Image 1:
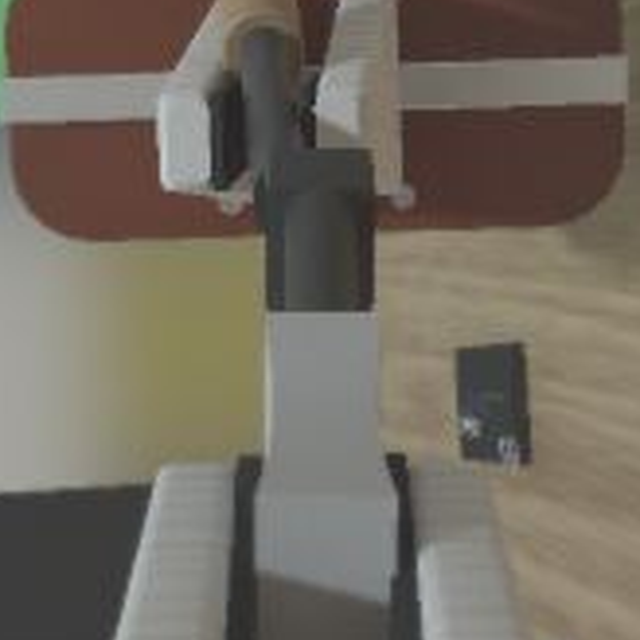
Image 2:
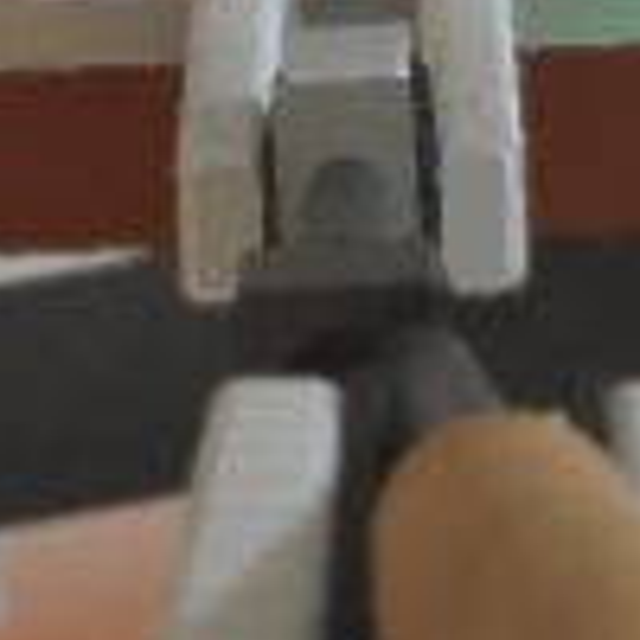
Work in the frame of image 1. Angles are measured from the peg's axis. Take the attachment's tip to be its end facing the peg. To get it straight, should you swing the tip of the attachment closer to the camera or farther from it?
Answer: closer
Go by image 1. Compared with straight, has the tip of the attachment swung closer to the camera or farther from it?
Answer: farther
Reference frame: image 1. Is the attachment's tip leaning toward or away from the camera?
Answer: It's leaning away from the camera.
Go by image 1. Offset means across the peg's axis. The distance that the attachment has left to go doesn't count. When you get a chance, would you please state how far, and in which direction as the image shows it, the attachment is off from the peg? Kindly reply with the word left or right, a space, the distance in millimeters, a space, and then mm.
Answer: right 4.2 mm
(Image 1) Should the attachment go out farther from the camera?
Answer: No
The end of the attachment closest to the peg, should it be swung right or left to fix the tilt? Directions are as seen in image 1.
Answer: It should be swung left.
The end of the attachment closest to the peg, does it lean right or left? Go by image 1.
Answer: It leans right.
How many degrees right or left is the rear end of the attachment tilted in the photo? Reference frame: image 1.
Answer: 4° left.
